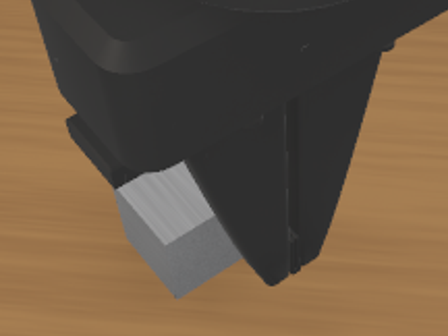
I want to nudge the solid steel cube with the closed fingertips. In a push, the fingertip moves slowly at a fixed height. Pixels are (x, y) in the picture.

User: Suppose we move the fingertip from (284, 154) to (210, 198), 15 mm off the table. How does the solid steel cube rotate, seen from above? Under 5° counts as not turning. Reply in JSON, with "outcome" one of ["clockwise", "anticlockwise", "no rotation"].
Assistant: {"outcome": "no rotation"}
